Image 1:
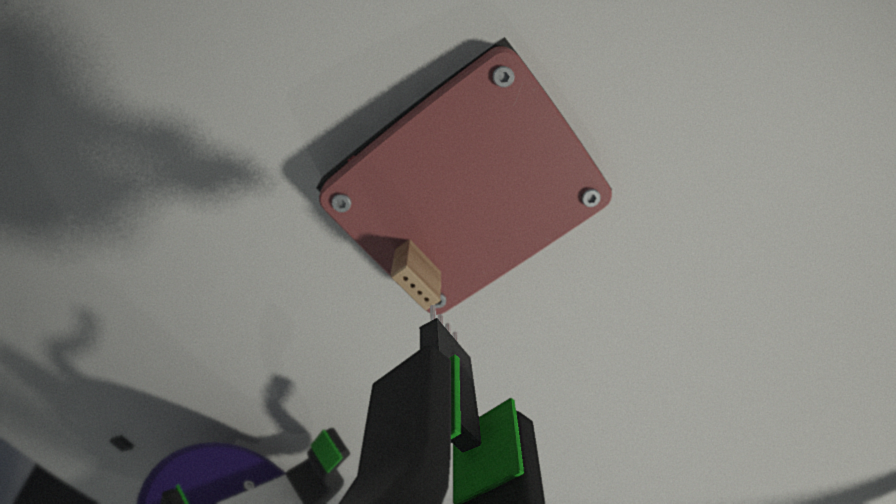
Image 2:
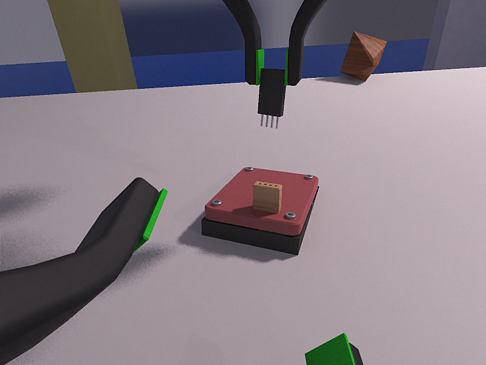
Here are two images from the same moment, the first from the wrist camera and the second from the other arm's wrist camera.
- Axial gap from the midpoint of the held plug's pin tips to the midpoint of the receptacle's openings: 24.0 mm
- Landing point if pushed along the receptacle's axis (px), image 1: (444, 254)
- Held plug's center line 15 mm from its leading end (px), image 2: (272, 94)
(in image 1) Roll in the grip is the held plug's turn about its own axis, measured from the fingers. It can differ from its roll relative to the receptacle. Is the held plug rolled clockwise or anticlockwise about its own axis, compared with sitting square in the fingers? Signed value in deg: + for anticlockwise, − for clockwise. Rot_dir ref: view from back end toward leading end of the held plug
-12
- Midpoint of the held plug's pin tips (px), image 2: (269, 127)
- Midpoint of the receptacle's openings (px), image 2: (267, 184)
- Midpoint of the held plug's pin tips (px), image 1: (444, 320)
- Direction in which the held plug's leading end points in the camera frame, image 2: [-0.05, 0.92, 0.39]
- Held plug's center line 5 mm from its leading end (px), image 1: (445, 338)
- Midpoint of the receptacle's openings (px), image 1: (415, 289)
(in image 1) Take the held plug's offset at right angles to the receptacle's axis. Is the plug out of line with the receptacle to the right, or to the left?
right
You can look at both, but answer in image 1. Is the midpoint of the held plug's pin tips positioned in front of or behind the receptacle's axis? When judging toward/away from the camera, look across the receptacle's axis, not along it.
In front
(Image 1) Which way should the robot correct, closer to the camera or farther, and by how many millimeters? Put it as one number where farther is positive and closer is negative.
+10.0 mm
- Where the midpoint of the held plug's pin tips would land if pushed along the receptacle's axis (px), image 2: (267, 175)
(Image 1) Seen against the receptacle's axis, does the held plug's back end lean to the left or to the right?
Right
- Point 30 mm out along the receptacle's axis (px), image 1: (407, 380)
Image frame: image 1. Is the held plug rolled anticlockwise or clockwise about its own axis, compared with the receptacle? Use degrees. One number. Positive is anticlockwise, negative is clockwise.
-7
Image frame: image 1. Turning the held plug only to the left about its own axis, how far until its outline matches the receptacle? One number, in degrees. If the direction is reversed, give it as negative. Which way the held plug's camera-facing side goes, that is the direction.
7
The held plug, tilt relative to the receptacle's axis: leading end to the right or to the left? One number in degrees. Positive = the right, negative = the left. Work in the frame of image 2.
-3
